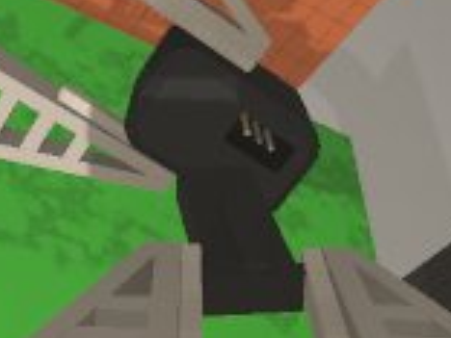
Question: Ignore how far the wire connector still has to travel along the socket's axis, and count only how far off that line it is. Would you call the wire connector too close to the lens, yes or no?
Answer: Yes
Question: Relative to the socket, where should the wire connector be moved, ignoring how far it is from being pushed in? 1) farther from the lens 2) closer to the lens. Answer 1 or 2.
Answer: 1
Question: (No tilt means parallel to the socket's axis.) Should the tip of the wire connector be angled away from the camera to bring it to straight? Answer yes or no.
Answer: yes
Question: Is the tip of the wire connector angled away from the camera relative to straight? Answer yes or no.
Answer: no
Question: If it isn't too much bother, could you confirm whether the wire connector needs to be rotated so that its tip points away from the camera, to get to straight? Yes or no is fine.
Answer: Yes
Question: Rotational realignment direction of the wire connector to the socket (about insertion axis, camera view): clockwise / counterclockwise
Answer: clockwise
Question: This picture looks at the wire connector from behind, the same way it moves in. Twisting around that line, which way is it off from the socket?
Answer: Counterclockwise.
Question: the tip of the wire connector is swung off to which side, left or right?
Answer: left
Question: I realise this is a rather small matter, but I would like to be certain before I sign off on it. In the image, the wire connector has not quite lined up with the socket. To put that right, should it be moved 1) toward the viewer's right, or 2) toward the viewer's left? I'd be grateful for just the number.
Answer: 1
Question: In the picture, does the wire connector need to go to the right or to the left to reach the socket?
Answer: It needs to go to the right.
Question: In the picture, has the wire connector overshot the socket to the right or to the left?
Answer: It has overshot to the left.
